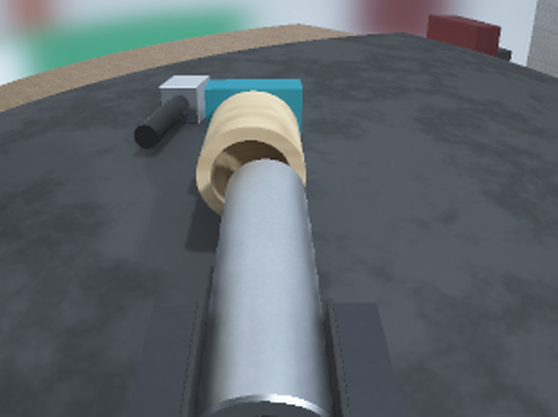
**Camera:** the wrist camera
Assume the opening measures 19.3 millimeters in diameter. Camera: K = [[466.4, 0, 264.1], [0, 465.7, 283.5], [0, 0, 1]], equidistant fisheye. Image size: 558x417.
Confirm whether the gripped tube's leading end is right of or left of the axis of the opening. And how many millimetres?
Right, 3 mm
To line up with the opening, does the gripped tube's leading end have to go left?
Yes
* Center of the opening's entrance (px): (250, 177)
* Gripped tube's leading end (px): (265, 195)
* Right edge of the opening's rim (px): (291, 179)
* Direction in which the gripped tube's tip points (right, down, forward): [0.00, -0.64, 0.77]
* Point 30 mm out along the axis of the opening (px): (246, 252)
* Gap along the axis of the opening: 8 mm
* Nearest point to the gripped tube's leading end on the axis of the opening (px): (250, 192)
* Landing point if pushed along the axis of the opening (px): (265, 179)
